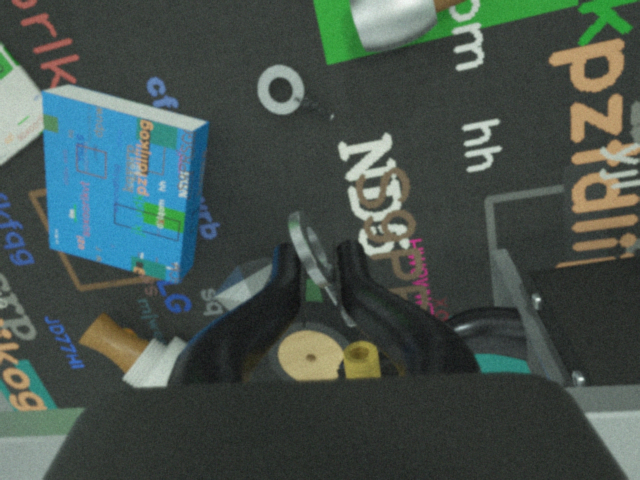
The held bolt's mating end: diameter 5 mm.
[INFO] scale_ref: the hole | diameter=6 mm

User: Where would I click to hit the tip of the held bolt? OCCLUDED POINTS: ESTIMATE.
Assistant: (354, 320)
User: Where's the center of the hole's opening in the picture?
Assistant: (360, 352)
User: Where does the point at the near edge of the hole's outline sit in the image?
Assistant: (361, 358)
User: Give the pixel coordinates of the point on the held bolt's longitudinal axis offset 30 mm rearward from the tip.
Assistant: (306, 239)
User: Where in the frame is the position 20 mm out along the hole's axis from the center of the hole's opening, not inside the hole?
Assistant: (352, 297)
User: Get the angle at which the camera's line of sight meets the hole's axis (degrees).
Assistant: 50 degrees
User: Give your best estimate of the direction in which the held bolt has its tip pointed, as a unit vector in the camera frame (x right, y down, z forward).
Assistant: [0.45, 0.79, 0.41]
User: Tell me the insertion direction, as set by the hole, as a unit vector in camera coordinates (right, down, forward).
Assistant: [0.15, 0.89, 0.44]
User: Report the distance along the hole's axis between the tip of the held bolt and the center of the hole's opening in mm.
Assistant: 12 mm
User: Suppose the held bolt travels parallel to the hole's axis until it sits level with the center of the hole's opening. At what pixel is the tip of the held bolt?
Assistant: (359, 351)
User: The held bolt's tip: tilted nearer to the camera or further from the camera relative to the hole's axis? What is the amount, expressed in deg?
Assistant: Further, 1 degree
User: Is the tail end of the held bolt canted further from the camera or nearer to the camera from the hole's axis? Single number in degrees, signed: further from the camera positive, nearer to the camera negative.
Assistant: -1
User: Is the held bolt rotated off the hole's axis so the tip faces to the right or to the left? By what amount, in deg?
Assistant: Right, 18 degrees
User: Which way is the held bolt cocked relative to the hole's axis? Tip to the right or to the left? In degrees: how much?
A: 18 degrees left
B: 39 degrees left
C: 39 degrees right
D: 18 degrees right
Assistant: D
